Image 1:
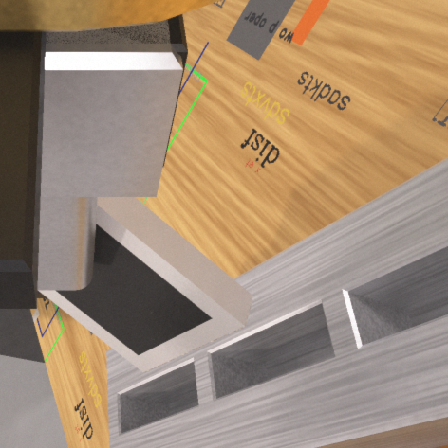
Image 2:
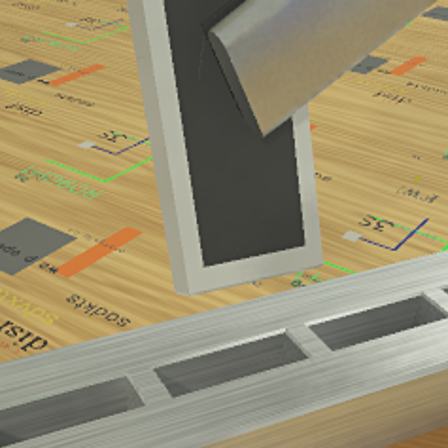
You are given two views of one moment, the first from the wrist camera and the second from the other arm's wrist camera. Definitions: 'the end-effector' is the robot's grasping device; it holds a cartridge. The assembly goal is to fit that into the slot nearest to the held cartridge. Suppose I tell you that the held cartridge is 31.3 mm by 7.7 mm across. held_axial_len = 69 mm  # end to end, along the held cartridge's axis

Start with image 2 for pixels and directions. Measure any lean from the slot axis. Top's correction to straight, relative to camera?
24° toward the camera.

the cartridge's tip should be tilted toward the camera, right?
no

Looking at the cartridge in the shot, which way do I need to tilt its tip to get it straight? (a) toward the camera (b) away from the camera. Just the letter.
b

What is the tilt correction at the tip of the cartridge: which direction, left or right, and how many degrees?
Left, 13°

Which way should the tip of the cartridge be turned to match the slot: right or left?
Left

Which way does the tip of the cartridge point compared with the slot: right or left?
Right

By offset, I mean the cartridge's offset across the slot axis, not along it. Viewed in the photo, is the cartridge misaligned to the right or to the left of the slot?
Right

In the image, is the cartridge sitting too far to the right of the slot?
Yes

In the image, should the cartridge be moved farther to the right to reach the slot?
No
